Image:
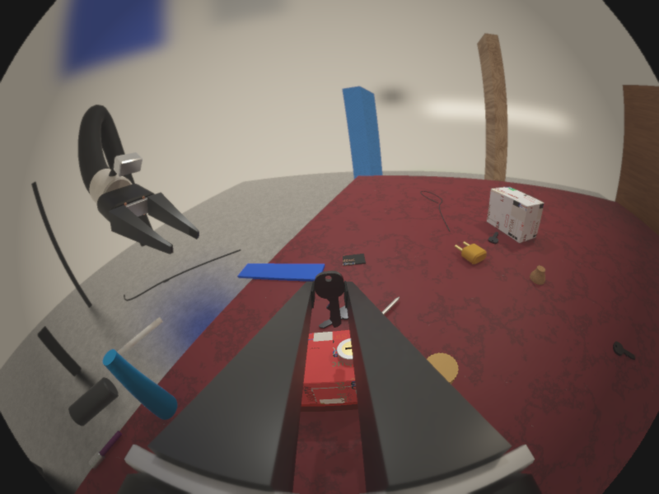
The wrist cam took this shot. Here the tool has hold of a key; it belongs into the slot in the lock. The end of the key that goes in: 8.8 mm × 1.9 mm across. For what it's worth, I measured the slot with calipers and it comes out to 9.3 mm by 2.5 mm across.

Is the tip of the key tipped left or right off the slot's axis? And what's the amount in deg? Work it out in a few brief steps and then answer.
Tip at [335, 326]
30 mm back along its center line: [330, 291]
If it were straight, that would be at [329, 290]
The difference has a component of 0.8 px right
At about 1.61 px/mm, that's 0.8 / 1.61 = 0.5 mm
Its tail end leans asin(0.5 / 30) = 1° that way, so its tip points left
Answer: Left, 1 degree

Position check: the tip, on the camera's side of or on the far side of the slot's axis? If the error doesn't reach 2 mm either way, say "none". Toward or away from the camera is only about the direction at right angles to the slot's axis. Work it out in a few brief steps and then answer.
Tip at [335, 326], slot at [351, 348]
Gap along the axis ≈ 20.9 mm
Pushed straight in, it lands at [339, 347]
Its miss has a component of 2.8 px away from the camera
Scale that way ≈ 0.95 px/mm
Offset = 2.8 / 0.95 = 2.9 mm
Answer: Far side

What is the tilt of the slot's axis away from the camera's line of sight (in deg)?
44 degrees

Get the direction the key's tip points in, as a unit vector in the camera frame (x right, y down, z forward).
[0.12, 0.92, 0.38]

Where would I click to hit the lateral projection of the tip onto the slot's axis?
[348, 327]
